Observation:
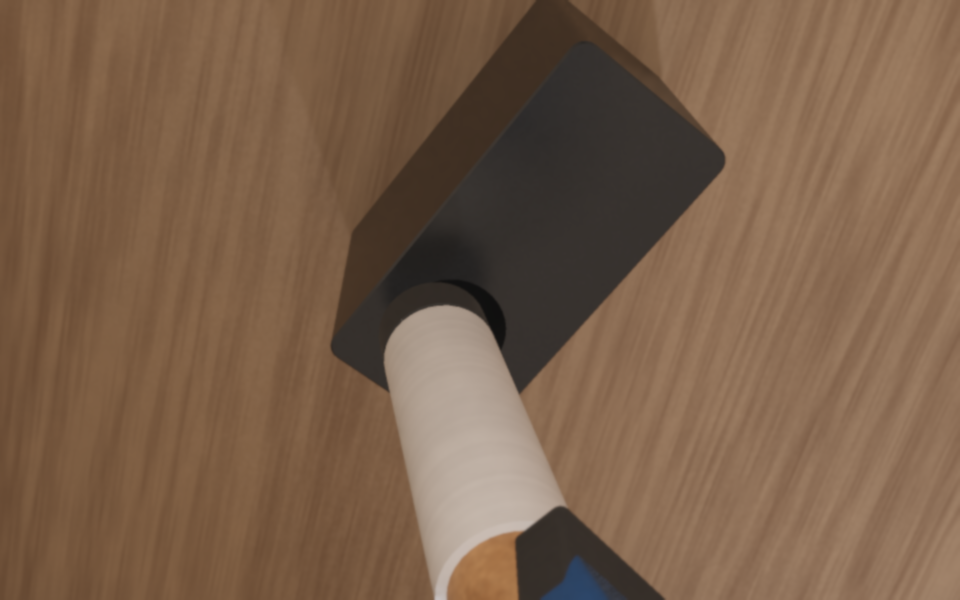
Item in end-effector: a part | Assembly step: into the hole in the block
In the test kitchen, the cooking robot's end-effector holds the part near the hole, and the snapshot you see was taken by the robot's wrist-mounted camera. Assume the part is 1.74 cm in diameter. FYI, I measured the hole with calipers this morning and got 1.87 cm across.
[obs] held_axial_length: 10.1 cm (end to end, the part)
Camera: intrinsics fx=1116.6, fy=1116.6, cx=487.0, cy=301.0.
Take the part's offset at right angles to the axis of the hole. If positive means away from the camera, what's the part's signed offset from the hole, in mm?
-3.5 mm
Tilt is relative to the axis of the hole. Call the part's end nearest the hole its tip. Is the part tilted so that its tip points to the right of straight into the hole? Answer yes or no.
no
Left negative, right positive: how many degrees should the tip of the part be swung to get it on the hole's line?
8°
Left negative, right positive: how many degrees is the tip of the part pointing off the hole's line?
-8°
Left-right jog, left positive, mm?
-3.1 mm
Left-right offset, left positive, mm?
3.1 mm
